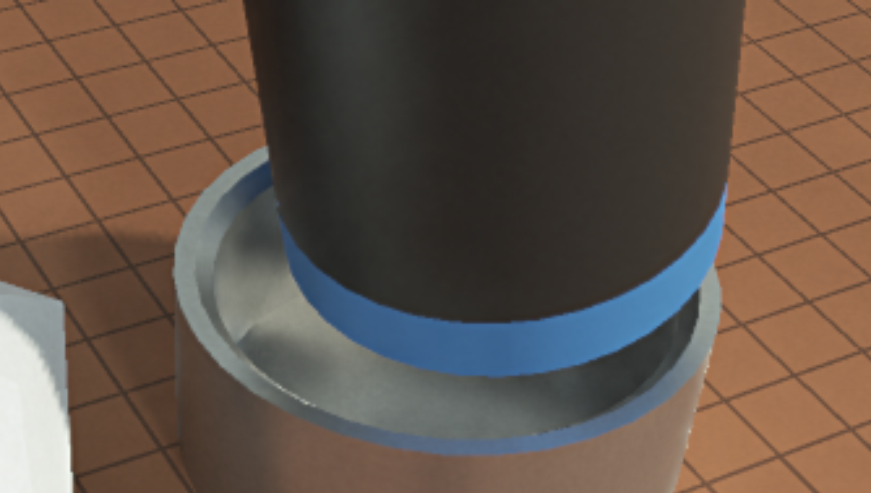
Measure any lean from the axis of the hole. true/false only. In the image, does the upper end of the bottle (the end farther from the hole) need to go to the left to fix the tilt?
false
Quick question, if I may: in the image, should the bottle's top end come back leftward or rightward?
It should come back 7.5° rightward.
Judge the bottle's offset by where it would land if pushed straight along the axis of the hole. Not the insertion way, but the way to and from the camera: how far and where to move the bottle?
2.7 mm closer to the camera
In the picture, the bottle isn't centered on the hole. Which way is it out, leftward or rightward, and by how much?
Rightward, 5.4 mm
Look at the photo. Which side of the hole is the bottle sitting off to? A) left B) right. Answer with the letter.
B
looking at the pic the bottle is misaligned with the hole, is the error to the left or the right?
to the right
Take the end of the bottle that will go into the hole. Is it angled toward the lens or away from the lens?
Away from the lens
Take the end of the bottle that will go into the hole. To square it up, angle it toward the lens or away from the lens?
Toward the lens
